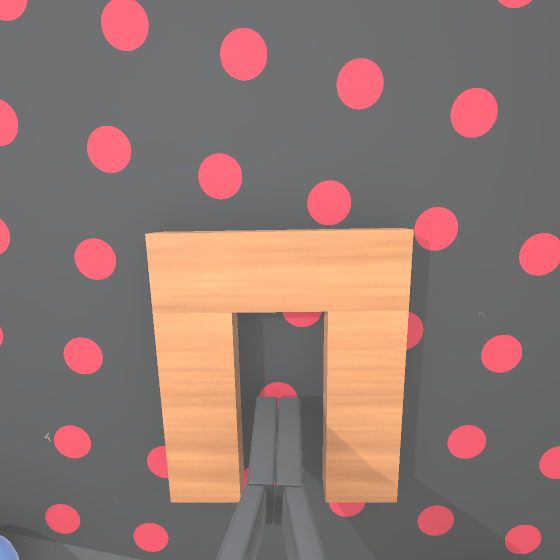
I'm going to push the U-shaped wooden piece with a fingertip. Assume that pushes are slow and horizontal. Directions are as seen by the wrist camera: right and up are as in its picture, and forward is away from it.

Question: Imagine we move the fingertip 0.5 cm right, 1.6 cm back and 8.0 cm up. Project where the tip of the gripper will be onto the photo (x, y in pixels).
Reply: [290, 204]

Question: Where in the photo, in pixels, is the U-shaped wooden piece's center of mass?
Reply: [280, 357]

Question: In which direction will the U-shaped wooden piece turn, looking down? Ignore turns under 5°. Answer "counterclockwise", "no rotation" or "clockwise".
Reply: no rotation

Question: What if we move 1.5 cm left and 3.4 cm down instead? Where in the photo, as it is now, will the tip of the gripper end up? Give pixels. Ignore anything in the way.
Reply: [238, 504]

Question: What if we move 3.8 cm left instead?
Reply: [180, 417]

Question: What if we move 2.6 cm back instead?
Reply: [277, 452]
